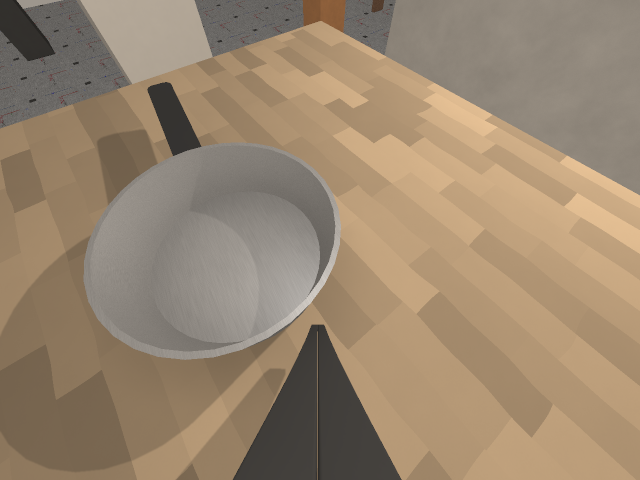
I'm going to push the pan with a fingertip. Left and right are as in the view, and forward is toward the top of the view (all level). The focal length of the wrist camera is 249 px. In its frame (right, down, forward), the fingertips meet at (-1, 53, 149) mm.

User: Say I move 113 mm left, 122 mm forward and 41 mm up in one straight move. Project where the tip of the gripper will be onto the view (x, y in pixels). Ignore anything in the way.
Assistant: (155, 132)

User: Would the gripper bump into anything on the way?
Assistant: Yes.

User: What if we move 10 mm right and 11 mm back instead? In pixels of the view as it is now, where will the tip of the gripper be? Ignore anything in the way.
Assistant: (336, 347)

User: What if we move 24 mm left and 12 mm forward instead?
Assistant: (278, 308)

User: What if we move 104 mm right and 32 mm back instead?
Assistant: (511, 390)

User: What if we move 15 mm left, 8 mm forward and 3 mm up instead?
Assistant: (292, 313)

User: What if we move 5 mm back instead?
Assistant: (317, 336)

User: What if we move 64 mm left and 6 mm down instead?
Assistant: (213, 329)
